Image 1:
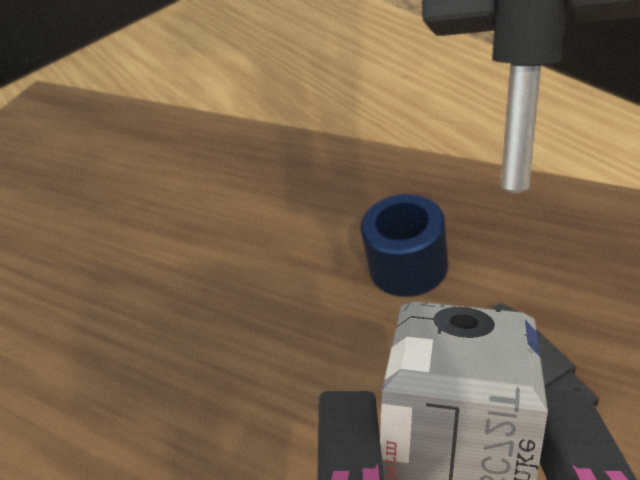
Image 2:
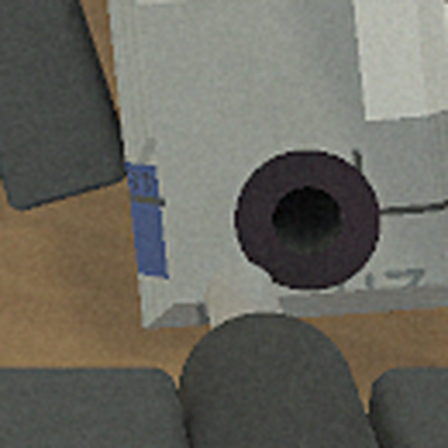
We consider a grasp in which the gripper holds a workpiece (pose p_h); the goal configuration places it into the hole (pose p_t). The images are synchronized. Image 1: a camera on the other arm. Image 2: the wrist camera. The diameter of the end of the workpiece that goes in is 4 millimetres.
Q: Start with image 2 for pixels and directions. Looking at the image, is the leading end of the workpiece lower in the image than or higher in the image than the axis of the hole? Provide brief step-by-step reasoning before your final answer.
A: Tip at (240, 293), hole at (307, 220)
Gap along the axis ≈ 23.4 mm
Pushed straight in, it lands at (226, 198)
Its miss has a component of 19.3 px toward the top of the picture
Scale that way ≈ 14.62 px/mm
Offset = 19.3 / 14.62 = 1.3 mm
Answer: Higher
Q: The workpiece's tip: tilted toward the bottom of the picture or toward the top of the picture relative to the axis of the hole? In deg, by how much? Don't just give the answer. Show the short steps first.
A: Tip at (240, 293)
20 mm back along its center line: (269, 411)
If it were straight, that would be at (256, 405)
The difference has a component of 5.0 px toward the bottom of the picture
At about 20.0 px/mm, that's 5.0 / 20.0 = 0.2 mm
Its back end leans asin(0.2 / 20) = 1° that way, so its tip points toward the top of the picture
Answer: 1° up
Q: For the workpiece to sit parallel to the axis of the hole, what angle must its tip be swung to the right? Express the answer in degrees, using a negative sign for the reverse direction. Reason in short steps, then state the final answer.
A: Tip at (240, 293)
20 mm back along its center line: (269, 411)
If it were straight, that would be at (256, 405)
The difference has a component of 12.9 px to the right
At about 20.85 px/mm, that's 12.9 / 20.85 = 0.6 mm
Its back end leans asin(0.6 / 20) = 2° that way, so its tip points to the left
Answer: 2
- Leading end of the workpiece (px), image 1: (514, 190)
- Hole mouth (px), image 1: (463, 321)
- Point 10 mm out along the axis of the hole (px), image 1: (469, 265)
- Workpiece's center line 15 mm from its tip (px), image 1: (523, 82)
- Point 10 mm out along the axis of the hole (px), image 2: (318, 259)
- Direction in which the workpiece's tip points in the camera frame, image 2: [0.11, -0.09, 0.99]
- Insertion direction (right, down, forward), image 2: [0.14, -0.08, 0.99]
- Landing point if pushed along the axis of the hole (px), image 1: (497, 331)
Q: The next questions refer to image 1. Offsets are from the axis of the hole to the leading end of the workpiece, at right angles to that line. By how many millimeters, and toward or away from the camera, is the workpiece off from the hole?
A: 1.7 mm toward the camera.
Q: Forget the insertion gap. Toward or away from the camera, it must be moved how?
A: Away from the camera
